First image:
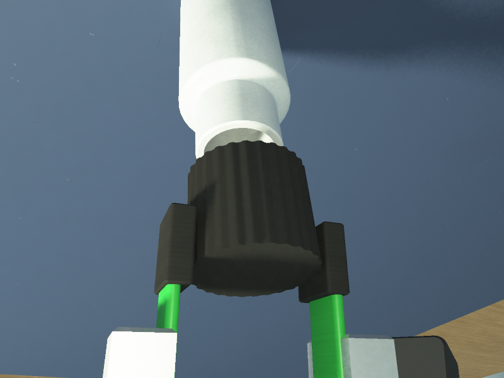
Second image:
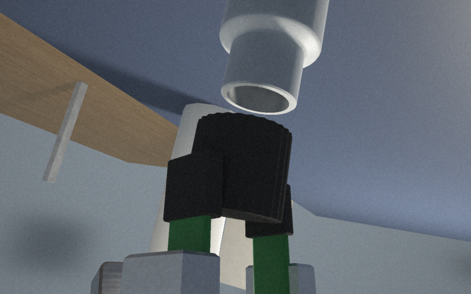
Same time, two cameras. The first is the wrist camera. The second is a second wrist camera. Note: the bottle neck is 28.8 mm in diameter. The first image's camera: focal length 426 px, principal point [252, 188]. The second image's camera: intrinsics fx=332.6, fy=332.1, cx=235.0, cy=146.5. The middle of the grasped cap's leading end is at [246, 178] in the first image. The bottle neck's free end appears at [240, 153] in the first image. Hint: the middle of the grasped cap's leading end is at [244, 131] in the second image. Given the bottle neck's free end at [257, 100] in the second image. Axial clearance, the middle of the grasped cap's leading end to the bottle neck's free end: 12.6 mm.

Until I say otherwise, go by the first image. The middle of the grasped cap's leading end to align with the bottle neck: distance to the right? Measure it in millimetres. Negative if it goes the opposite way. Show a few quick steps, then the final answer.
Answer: Leading end at [246, 178], bottle neck at [240, 153]
Gap along the axis ≈ 12.6 mm
Pushed straight on, it lands at [243, 147]
Its miss has a component of 4.2 px to the right
Scale that way ≈ 3.1 px/mm
Offset = 4.2 / 3.1 = 1.4 mm
Final answer: -1.4
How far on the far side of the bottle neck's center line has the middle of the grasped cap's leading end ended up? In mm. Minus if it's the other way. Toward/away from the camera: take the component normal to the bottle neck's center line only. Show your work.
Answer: The first image: leading end at [246, 178], bottle neck at [240, 153]
The second image: leading end at [244, 131], bottle neck at [257, 100]
Let g be the gap along the axis, d the offset away from the first image's camera, and s the offset to the right in the first image
s ≈ 1.3 mm
In the first image it looks 7.5 mm out along the axis: 0.75 g + 0.66 d = 7.5
In the second image it looks 12.3 mm out along the axis: 0.92 g - 0.34 d - 0.19 s = 12.3
Solving: g = 12.6 mm, d = -2.9 mm
Final answer: -2.9
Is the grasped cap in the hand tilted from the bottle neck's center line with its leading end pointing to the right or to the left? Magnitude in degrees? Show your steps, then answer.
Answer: Leading end at [246, 178]
30 mm back along its center line: [254, 271]
If it were straight, that would be at [256, 268]
The difference has a component of 1.9 px to the left
At about 3.82 px/mm, that's 1.9 / 3.82 = 0.5 mm
Its tail end leans asin(0.5 / 30) = 1° that way, so its leading end points to the right
Final answer: Right, 1°
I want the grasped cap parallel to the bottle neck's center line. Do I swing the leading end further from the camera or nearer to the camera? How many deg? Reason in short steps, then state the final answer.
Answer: If it were straight, the grasped cap would be seen about 52° from end-on
It's seen about 55° from end-on
Its tail end leans 55 - 52 = 3° further from the camera, so its leading end points nearer to the camera
Final answer: Further, 3°
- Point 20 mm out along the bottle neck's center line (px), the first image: [244, 204]
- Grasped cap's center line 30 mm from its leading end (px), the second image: [231, 212]
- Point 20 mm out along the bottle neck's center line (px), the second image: [247, 151]
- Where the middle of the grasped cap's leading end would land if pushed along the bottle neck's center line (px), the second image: [251, 100]
